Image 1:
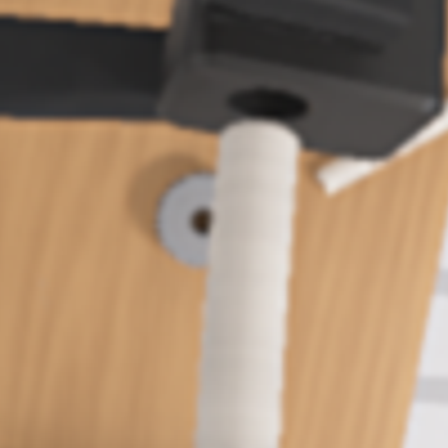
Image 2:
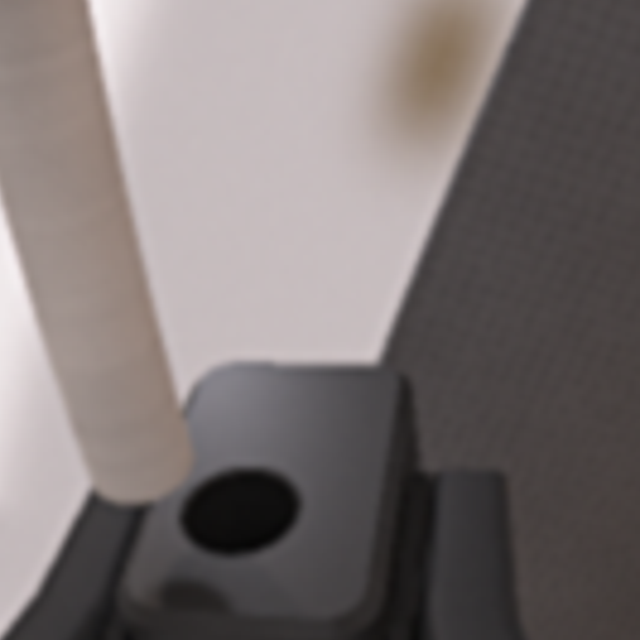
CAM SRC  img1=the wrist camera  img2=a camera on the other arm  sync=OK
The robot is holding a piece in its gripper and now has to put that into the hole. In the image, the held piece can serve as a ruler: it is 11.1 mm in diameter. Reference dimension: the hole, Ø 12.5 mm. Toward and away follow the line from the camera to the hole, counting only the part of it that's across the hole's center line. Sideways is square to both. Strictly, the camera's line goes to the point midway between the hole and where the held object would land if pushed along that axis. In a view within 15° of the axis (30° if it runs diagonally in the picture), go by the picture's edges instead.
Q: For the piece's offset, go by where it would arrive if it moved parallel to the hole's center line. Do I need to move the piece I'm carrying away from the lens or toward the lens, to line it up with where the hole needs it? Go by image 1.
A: I need to move it away from the lens.
